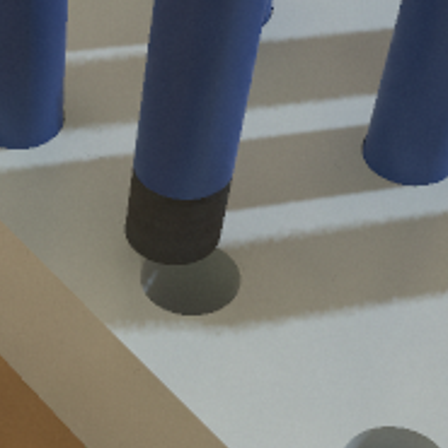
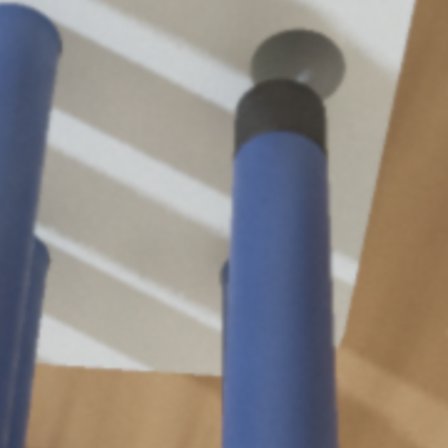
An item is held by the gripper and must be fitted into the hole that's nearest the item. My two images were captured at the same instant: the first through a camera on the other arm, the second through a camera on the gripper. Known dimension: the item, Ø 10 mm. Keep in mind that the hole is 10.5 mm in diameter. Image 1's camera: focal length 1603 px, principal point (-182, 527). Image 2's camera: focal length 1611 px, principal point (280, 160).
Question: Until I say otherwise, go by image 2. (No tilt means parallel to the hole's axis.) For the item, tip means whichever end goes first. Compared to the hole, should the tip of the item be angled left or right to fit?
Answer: Left.
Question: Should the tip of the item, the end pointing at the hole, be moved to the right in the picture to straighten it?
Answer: No
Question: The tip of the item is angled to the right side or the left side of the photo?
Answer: It is angled to the right side.
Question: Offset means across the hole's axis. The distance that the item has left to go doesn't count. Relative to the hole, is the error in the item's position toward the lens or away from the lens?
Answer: Away from the lens
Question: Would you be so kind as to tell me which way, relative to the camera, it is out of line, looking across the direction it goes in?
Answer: Away from the camera
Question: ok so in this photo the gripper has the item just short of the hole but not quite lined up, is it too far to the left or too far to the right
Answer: too far to the left
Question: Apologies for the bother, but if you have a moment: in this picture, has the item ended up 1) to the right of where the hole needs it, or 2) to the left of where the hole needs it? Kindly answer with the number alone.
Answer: 2
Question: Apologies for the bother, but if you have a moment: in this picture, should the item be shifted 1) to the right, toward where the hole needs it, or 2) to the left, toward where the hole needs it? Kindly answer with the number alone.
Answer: 1
